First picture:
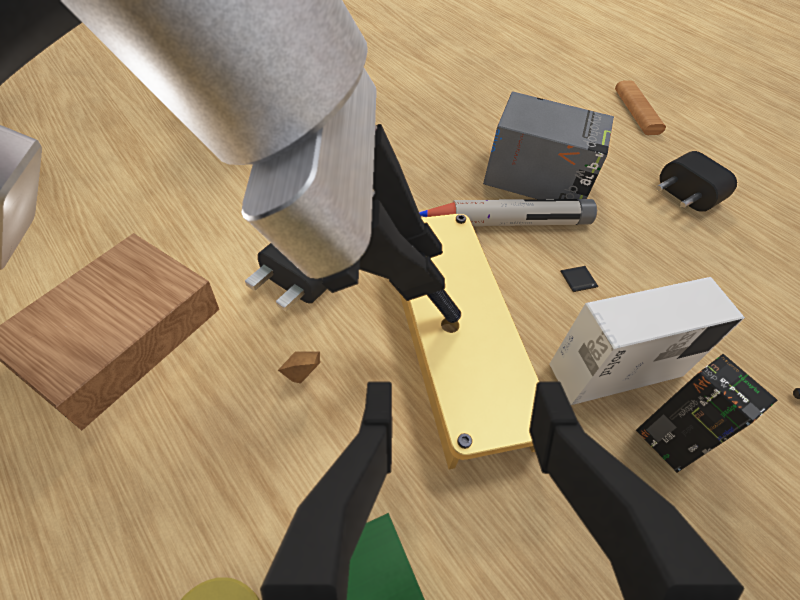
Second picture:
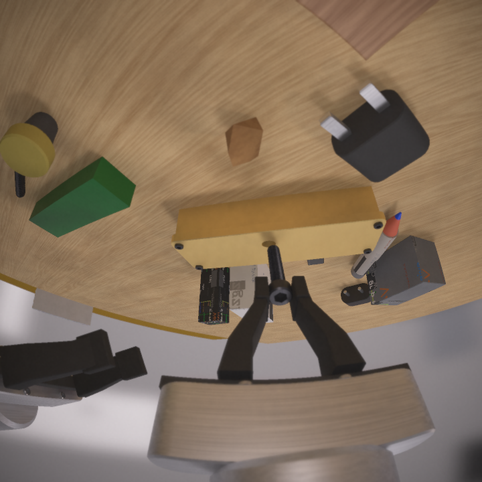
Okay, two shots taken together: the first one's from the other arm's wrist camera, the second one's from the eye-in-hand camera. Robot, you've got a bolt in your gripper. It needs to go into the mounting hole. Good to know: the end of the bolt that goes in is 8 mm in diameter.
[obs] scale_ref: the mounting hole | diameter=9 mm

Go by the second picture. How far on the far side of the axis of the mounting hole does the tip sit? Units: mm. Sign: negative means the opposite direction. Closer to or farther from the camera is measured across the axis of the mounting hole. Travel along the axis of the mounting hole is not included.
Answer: 2

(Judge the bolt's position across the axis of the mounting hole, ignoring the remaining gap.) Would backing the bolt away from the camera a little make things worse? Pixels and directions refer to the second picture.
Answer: Yes

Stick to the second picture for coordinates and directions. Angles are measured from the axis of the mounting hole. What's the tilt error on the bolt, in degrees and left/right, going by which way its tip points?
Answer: 3° left

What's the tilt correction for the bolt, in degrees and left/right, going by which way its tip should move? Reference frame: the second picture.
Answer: 3° right

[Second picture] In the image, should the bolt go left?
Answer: Yes

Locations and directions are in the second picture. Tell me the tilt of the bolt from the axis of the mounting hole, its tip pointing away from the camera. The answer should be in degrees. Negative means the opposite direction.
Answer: 32

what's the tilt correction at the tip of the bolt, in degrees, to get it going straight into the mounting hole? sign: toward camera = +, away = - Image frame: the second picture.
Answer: +32°

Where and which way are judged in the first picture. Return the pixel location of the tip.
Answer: (454, 316)

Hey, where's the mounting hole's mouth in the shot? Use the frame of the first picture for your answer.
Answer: (450, 324)

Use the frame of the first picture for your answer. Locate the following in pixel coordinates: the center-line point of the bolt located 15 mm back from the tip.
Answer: (441, 299)

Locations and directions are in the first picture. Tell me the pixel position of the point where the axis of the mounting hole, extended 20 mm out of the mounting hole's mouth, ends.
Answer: (456, 299)

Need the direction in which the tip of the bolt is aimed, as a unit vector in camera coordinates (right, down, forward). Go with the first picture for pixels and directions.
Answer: [0.47, 0.53, 0.70]

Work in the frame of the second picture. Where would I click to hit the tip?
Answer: (273, 250)

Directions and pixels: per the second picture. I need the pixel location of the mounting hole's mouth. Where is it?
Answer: (268, 244)

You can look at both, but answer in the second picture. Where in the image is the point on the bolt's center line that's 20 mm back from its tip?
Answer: (276, 268)

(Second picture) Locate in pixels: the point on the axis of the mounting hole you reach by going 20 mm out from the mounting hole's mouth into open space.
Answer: (269, 274)

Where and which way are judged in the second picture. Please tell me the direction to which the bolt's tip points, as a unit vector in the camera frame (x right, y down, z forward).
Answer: [0.00, -0.48, 0.88]

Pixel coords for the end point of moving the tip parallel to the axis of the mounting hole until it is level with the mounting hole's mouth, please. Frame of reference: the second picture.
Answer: (273, 245)

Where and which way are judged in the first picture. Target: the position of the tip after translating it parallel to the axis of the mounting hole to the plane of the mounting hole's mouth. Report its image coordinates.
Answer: (453, 320)

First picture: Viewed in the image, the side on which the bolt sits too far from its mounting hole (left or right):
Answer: Right

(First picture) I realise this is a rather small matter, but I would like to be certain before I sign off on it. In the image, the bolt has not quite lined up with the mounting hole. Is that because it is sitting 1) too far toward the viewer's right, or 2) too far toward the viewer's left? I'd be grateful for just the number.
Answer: 1

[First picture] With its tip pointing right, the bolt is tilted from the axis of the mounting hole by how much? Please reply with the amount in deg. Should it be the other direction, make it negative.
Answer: 31

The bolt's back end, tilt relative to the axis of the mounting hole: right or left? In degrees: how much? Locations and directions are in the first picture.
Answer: 31 deg left
